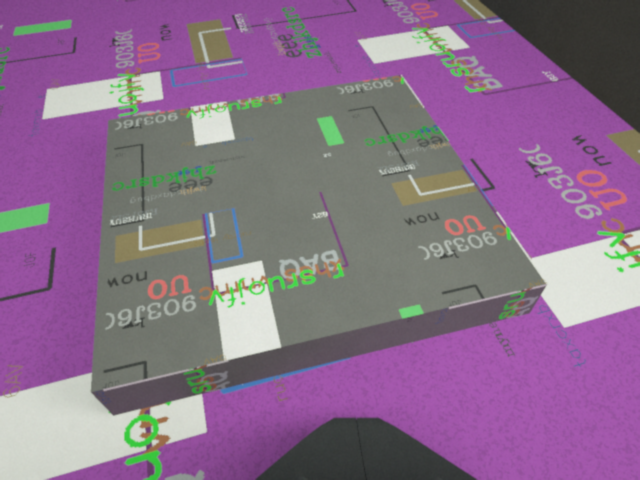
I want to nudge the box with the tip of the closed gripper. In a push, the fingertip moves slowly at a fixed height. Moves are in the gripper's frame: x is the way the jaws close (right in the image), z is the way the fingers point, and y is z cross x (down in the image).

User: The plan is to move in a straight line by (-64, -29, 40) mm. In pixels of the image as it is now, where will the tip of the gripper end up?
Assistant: (203, 305)

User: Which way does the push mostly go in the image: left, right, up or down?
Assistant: left

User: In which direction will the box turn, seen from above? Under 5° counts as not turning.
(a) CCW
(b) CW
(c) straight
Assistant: b

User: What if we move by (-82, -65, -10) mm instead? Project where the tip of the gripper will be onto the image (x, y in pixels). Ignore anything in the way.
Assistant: (94, 256)

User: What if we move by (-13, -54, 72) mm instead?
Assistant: (321, 231)
